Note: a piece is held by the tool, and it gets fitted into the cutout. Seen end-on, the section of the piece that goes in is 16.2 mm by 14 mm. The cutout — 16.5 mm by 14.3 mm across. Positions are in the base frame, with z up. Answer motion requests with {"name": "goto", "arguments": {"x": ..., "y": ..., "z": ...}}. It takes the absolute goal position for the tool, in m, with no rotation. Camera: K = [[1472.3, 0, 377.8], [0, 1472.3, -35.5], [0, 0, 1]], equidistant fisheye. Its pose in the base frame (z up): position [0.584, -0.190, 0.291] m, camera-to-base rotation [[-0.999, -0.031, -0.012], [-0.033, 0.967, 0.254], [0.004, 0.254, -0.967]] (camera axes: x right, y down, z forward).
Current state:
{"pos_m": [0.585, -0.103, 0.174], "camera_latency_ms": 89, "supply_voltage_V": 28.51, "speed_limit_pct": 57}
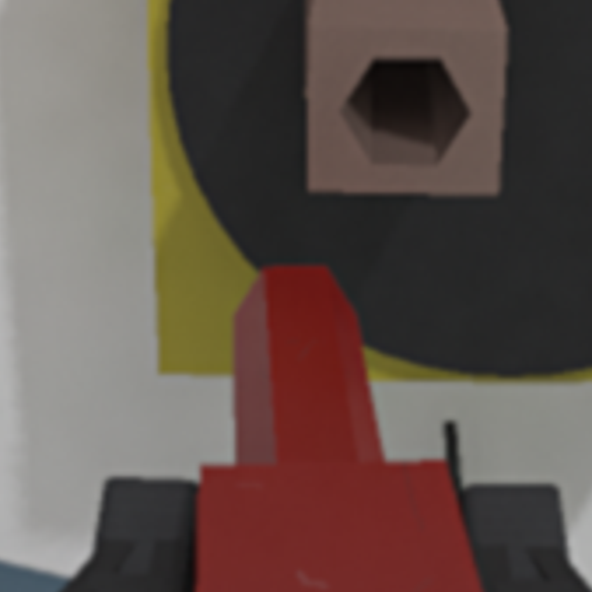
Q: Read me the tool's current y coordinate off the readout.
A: -0.103 m

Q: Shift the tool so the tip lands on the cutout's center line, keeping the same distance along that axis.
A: {"name": "goto", "arguments": {"x": 0.572, "y": -0.132, "z": 0.174}}

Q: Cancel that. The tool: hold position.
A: {"name": "goto", "arguments": {"x": 0.585, "y": -0.103, "z": 0.174}}

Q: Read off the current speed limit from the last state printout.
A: 57%
